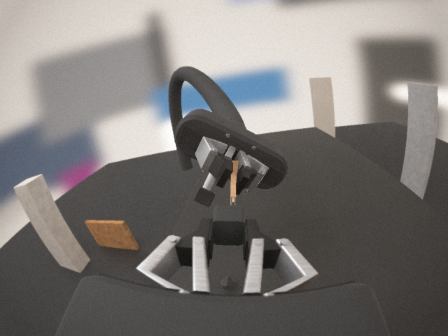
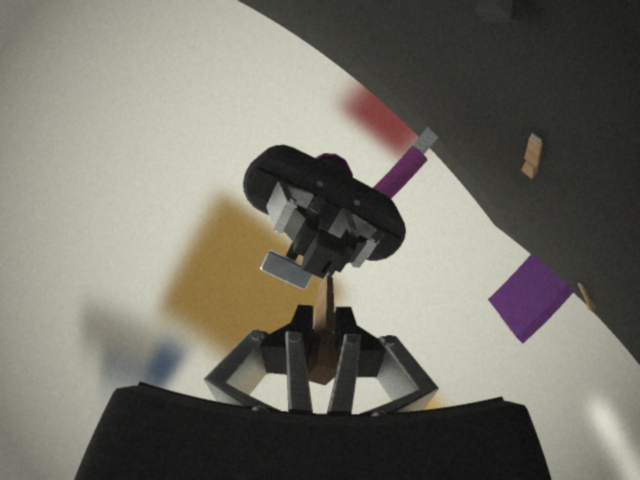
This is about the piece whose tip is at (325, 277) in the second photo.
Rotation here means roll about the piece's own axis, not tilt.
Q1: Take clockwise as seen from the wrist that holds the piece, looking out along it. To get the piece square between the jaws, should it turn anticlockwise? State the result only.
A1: Yes
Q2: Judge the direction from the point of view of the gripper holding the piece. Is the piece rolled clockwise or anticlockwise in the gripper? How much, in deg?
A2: Clockwise, 26°
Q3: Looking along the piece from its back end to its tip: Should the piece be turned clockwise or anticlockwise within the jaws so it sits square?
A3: Anticlockwise
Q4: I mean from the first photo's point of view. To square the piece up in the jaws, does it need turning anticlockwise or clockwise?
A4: Clockwise
